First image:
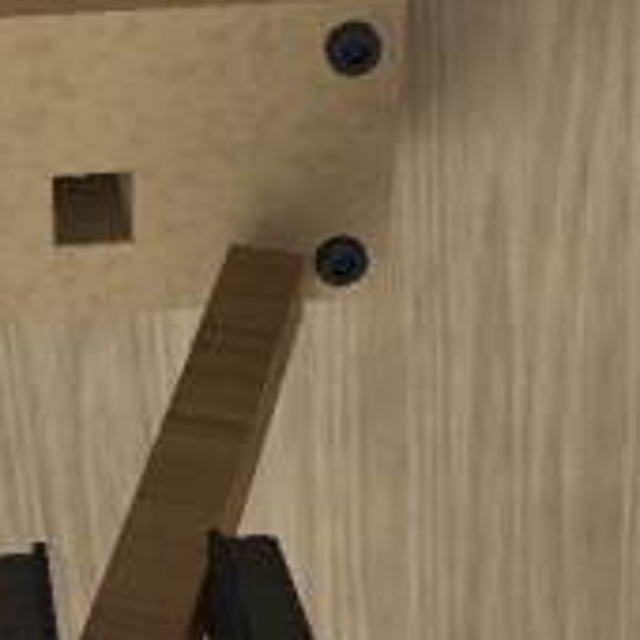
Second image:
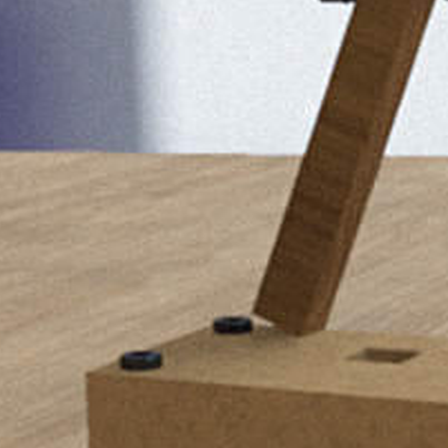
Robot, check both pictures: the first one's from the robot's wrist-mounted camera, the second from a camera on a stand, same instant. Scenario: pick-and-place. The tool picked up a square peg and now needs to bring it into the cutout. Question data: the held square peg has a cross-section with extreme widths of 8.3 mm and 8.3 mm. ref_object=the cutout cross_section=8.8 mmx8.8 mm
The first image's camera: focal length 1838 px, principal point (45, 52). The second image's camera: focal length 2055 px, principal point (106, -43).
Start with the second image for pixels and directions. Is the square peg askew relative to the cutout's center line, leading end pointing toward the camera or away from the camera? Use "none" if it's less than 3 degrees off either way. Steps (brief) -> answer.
If it were straight, the square peg would be seen about 79° from end-on
It's seen about 71° from end-on
Its tail end leans 79 - 71 = 8° toward the camera, so its leading end points away from the camera
So: away
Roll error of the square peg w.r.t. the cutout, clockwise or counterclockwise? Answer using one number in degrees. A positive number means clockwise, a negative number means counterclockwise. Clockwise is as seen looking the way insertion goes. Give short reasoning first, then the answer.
Across its leading end, its midline runs from (264, 309) to (312, 333)
Matched to the cutout, that would run from (264, 309) to (312, 333)
So it's rolled about 0°
So: 0
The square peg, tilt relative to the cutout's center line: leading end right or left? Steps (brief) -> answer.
Leading end at (288, 321)
30 mm back along its center line: (352, 129)
If it were straight, that would be at (278, 114)
The difference has a component of 72.9 px right
At about 7.04 px/mm, that's 72.9 / 7.04 = 10.4 mm
Its tail end leans asin(10.4 / 30) = 20° that way, so its leading end points left
So: left
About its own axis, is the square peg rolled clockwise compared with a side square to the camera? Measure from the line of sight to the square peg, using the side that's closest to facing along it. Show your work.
Across its leading end, its midline runs from (264, 309) to (312, 333)
Square to the camera, that would run from (260, 311) to (315, 330)
So it's rolled about 22° clockwise
So: yes
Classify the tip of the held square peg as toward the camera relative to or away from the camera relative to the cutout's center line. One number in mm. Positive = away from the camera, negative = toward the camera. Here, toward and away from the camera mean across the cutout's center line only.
+16.5
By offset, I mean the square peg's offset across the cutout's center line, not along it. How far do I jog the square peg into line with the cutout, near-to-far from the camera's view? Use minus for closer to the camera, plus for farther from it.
-16.5 mm
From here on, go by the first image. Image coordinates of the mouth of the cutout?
(94, 210)
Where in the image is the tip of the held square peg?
(266, 280)
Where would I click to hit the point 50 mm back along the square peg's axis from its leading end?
(159, 596)
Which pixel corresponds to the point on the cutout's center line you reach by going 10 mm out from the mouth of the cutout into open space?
(105, 259)
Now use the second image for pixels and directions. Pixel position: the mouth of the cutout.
(382, 354)
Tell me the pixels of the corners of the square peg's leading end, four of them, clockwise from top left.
(250, 313), (276, 304), (325, 328), (299, 338)
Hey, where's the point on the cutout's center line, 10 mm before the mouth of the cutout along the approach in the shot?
(378, 281)
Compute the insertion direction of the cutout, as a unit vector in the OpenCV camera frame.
[0.04, 1.00, 0.01]
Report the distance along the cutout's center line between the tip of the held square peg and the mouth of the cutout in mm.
1.8 mm
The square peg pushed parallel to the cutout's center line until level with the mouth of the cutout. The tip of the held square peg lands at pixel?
(288, 333)
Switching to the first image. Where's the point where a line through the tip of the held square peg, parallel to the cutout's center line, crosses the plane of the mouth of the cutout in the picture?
(263, 271)
